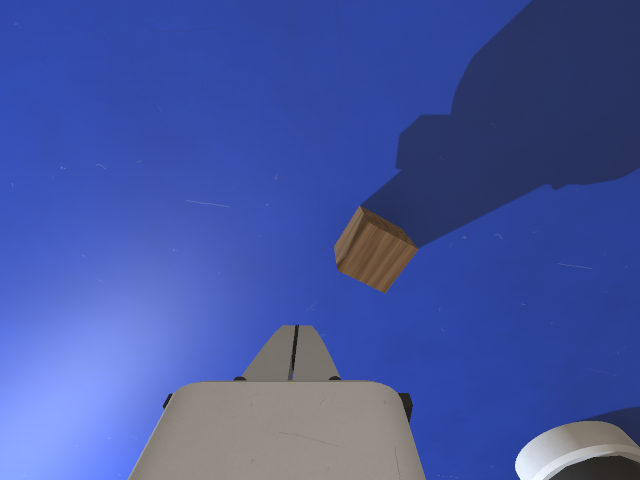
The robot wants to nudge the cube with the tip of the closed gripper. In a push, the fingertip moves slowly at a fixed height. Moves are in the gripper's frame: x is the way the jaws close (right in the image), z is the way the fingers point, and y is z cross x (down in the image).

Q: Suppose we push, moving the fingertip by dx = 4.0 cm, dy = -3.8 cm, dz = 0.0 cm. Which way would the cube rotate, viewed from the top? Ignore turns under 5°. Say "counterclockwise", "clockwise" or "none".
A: counterclockwise

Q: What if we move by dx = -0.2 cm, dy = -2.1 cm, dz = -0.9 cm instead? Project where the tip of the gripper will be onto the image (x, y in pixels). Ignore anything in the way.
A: [291, 309]
